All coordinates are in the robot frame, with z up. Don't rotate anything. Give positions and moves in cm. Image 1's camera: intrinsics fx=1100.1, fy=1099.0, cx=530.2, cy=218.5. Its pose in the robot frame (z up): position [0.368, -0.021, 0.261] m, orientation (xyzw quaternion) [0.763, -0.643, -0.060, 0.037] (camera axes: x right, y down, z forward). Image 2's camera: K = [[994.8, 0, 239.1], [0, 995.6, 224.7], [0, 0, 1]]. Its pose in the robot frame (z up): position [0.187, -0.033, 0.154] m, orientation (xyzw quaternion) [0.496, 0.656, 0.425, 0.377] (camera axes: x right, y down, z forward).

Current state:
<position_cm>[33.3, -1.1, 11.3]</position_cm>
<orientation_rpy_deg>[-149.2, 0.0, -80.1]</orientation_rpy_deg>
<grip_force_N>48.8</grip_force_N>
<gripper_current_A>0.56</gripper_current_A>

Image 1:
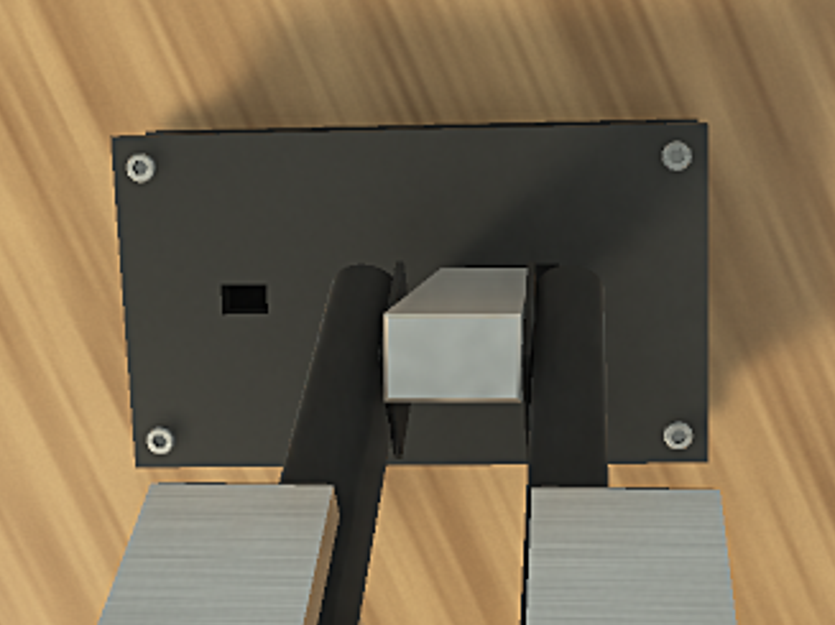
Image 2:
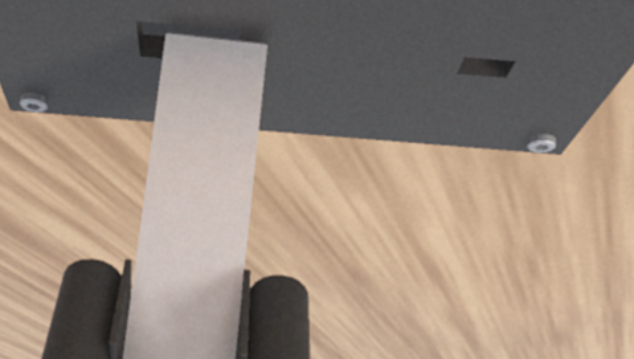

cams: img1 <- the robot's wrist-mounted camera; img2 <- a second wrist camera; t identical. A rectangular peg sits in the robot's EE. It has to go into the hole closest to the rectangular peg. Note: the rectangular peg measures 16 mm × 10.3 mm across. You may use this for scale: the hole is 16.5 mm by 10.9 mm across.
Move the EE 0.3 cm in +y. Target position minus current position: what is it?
[0.0, 0.3, 0.0]

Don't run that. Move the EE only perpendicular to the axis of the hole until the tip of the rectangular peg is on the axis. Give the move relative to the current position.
[0.1, -0.4, 0.0]
